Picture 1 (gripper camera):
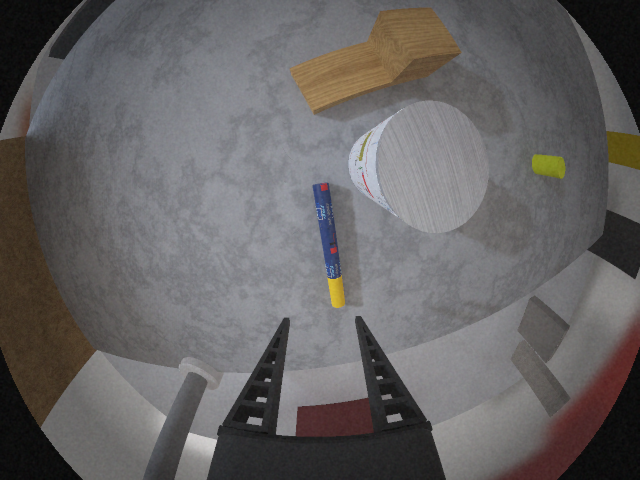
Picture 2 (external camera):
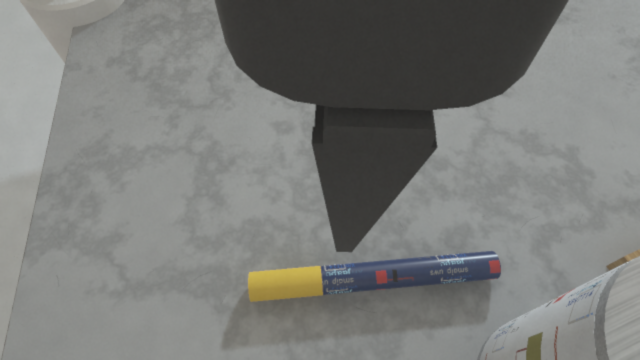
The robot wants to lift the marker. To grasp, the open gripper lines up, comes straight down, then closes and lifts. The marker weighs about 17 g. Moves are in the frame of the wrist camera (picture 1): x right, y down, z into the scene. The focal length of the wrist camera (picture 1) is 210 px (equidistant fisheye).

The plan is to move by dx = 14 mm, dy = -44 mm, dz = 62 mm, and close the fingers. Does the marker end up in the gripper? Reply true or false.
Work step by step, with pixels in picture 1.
Open fingertips: (311, 255) and (359, 254)
Their height above the table: 18 mm
Way in: clear.
Between the pads: nothing. They close 2 mm short of it.
Answer: false

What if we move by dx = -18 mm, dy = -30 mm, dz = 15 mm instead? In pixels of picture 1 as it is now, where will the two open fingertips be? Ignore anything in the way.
(268, 278) and (330, 277)

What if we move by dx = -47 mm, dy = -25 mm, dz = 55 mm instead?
(251, 274) and (298, 274)
